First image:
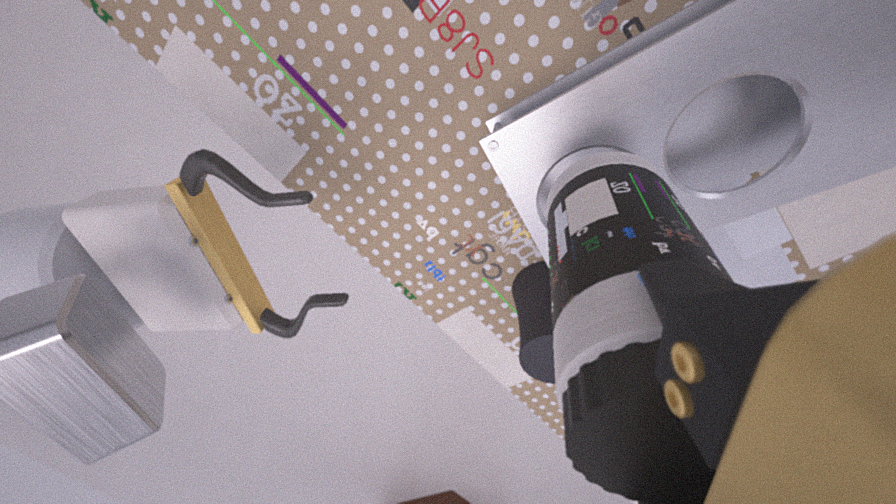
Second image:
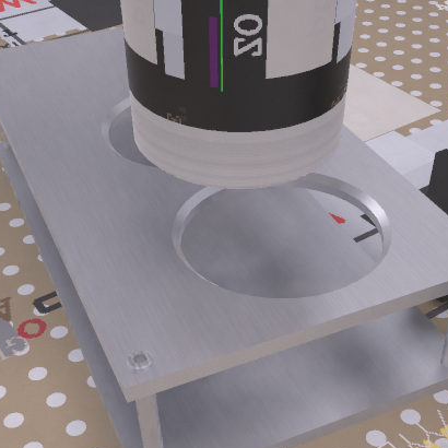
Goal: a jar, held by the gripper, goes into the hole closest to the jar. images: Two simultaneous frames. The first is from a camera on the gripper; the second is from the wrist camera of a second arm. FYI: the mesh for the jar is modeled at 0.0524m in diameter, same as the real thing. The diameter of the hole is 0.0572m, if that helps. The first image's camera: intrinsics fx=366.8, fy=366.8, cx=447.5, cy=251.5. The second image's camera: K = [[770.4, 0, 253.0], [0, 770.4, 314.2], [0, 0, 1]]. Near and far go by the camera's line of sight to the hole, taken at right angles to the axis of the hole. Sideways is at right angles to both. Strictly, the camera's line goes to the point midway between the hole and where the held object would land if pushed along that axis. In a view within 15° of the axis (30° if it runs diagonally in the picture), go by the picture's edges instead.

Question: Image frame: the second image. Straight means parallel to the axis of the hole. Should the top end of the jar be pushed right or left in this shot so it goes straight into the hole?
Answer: Left.
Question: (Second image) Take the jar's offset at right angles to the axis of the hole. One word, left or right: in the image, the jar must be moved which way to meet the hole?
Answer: right
